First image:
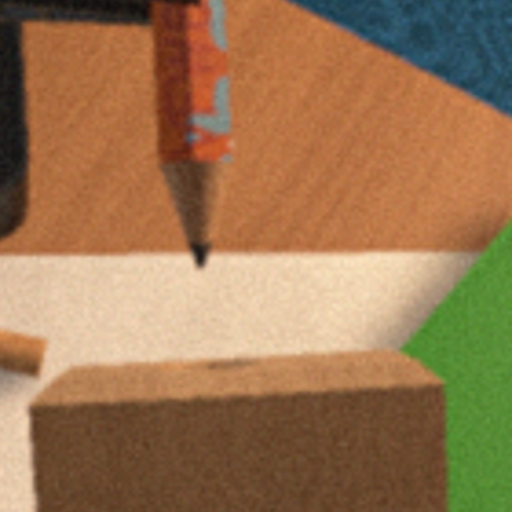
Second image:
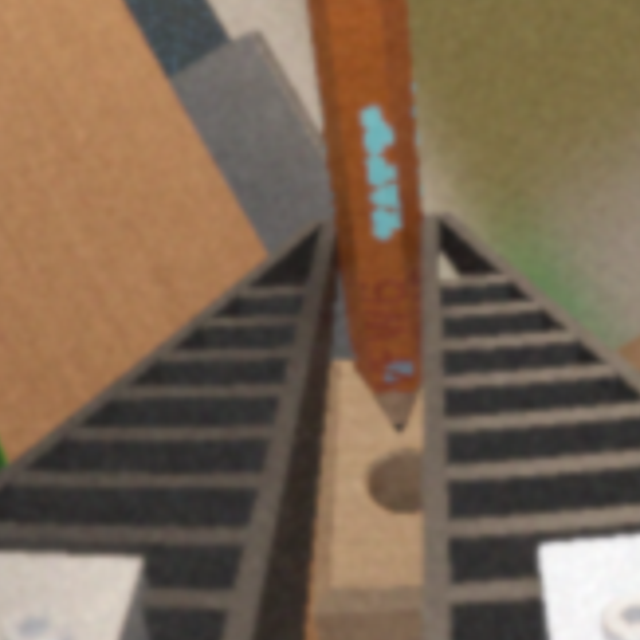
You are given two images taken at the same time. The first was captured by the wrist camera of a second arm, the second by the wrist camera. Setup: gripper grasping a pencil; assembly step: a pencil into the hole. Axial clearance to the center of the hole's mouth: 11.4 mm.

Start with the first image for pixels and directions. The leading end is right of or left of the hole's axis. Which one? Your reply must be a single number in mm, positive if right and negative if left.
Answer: -0.3

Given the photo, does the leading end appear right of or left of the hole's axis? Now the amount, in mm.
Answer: 0.3 mm left
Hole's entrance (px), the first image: (208, 364)
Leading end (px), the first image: (201, 269)
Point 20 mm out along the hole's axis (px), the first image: (199, 197)
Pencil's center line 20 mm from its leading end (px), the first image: (192, 102)
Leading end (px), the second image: (400, 431)
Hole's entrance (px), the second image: (405, 481)
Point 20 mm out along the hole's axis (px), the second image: (396, 386)
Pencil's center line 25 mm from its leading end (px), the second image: (386, 295)
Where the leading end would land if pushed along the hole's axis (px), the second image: (405, 482)
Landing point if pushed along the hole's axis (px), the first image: (206, 364)
